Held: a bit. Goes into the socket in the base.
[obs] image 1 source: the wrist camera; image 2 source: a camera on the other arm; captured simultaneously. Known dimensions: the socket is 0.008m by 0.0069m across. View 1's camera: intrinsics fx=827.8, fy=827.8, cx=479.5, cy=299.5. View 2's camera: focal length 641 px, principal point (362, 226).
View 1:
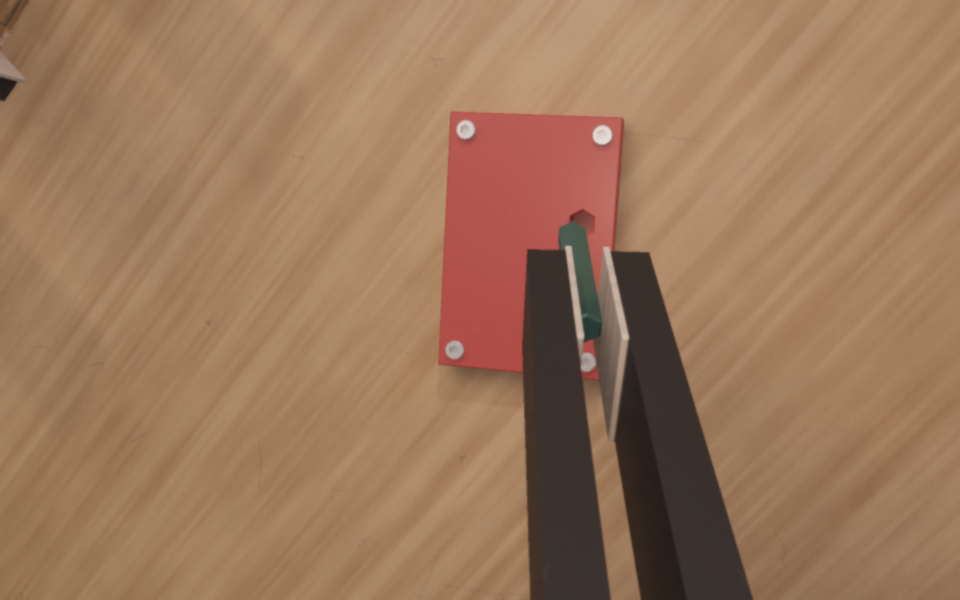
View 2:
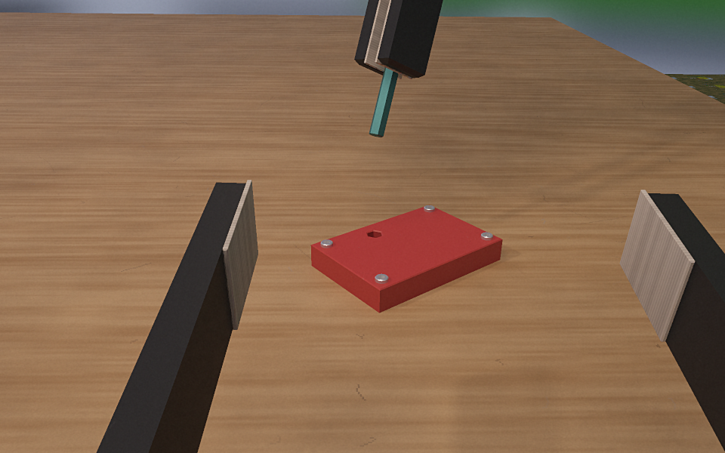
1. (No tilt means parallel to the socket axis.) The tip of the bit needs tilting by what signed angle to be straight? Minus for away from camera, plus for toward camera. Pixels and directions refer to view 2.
-25°

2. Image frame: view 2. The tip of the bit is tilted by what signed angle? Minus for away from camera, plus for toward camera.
+25°

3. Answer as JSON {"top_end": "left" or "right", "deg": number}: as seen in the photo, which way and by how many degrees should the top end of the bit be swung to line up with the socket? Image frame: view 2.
{"top_end": "left", "deg": 12}

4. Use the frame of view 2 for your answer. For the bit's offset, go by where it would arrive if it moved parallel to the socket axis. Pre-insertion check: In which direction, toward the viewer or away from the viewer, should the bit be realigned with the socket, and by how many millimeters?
Toward the viewer, 2.2 mm
